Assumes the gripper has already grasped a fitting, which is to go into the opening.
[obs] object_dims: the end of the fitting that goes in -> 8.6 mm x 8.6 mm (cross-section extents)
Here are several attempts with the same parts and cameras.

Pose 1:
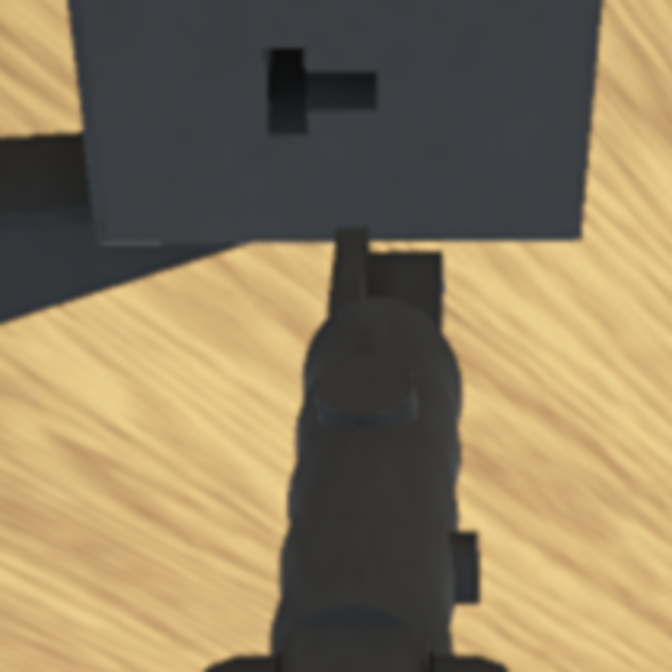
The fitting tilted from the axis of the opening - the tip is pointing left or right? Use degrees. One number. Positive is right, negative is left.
3
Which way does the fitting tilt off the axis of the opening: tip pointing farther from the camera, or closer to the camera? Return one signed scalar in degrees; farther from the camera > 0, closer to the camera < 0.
8
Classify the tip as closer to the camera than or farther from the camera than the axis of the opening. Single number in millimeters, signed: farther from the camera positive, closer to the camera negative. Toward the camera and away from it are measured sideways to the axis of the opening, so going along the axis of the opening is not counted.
6.6
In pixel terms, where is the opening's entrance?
[322, 93]
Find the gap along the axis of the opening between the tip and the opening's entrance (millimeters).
14.5 mm

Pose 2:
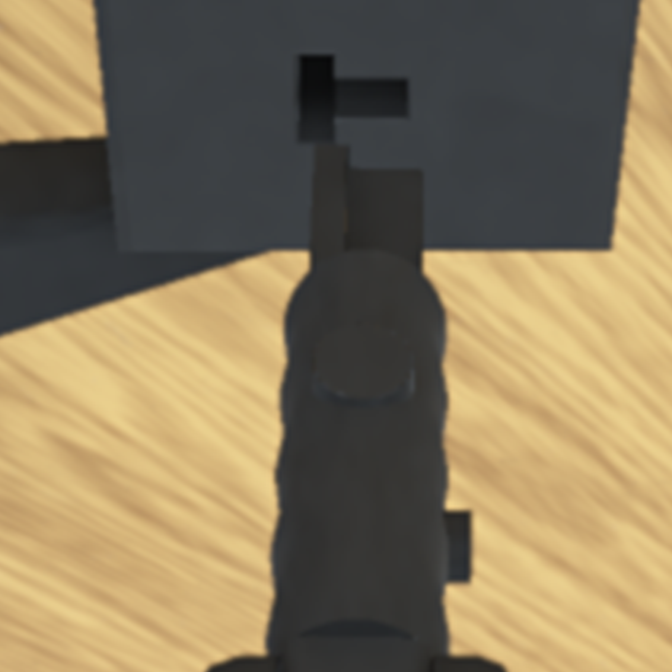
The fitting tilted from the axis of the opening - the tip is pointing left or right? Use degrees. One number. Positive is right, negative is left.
1
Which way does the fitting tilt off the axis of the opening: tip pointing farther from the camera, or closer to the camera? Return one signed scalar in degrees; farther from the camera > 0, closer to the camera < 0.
-2
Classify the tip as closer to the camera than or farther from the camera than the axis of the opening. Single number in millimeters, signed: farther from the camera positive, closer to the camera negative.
-0.1
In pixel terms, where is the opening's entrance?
[352, 99]
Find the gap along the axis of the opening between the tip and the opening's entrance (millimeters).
10.6 mm

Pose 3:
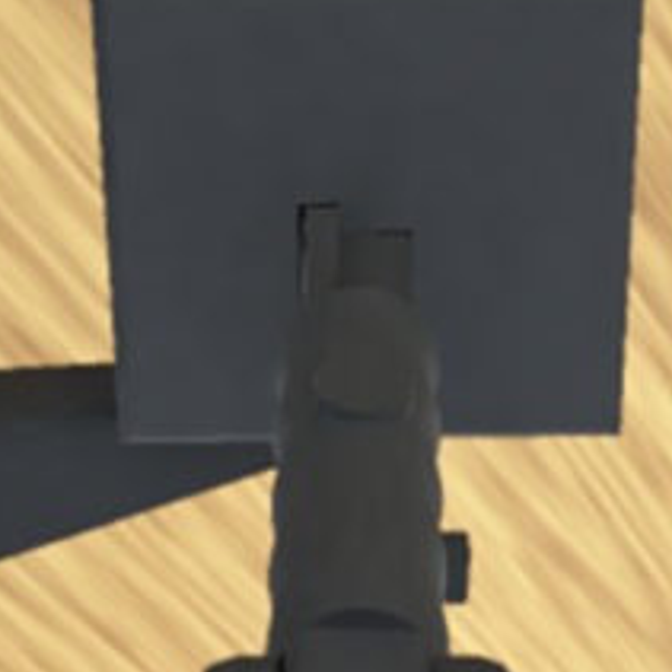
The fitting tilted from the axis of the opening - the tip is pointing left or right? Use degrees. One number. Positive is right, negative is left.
1
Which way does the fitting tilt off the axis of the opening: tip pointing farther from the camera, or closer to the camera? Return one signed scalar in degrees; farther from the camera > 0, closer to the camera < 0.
-13
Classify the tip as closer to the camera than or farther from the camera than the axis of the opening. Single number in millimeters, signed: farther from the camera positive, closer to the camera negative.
-2.1
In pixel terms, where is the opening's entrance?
[355, 254]
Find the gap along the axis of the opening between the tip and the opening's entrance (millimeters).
3.5 mm

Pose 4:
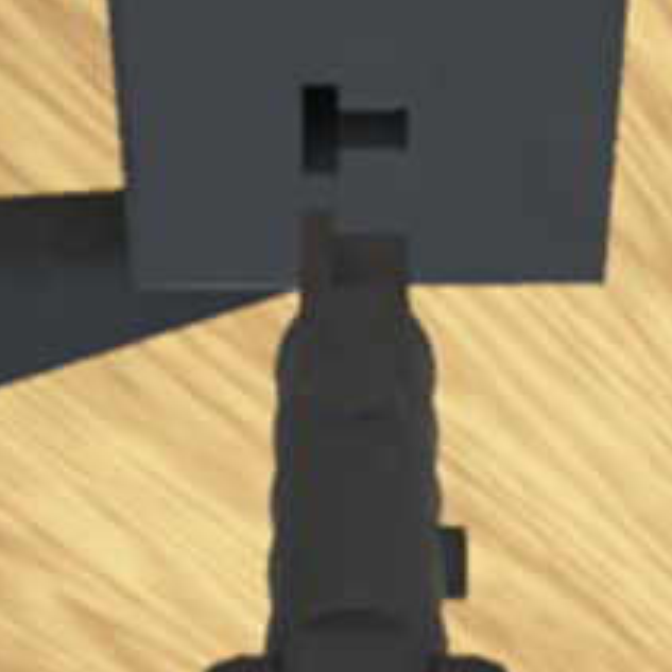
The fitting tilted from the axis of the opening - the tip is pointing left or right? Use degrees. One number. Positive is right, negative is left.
0
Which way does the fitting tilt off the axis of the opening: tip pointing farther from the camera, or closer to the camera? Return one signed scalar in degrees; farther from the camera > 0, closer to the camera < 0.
0
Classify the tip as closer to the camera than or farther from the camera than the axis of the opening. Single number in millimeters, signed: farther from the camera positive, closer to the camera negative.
0.0
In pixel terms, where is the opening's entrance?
[354, 130]
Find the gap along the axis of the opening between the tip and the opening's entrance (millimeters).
17.1 mm

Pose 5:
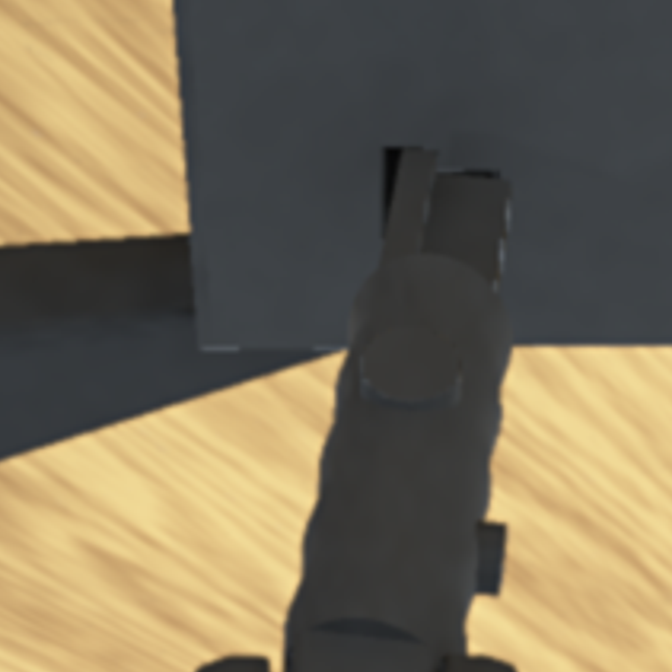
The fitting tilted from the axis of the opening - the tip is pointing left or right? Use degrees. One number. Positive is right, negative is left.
9
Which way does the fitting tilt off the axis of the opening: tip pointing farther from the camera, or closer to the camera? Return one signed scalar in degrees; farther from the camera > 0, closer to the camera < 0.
-4
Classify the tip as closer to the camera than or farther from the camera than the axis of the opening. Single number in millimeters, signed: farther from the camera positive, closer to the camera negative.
-3.3
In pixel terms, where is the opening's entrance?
[440, 193]
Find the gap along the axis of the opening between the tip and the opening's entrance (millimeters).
3.8 mm

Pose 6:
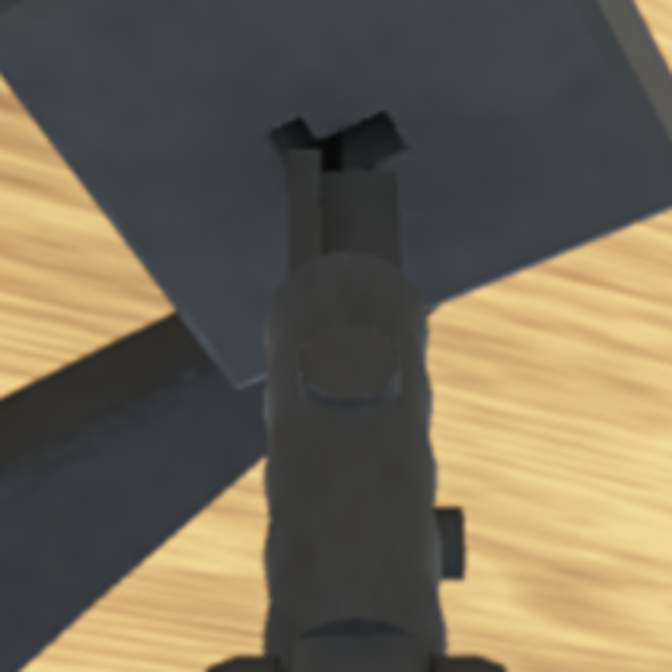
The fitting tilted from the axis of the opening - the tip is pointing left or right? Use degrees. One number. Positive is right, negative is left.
-1
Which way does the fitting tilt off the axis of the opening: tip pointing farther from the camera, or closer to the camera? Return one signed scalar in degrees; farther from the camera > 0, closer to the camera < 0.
-8
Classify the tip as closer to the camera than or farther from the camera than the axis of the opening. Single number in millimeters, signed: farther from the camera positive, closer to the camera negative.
1.7
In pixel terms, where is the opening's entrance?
[345, 154]
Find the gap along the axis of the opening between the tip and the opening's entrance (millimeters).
2.1 mm
